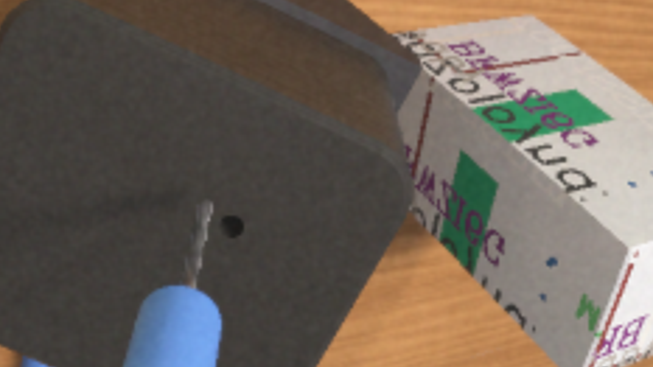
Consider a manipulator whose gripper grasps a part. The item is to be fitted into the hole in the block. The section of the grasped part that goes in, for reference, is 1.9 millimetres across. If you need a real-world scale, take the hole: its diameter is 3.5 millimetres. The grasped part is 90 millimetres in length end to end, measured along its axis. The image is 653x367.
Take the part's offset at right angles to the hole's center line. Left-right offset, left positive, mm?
4.1 mm
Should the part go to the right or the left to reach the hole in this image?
The right
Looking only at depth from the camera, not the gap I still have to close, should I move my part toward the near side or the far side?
Toward the far side.
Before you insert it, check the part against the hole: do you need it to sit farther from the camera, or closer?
Farther
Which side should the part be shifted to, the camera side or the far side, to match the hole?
The far side, 4.5 mm.
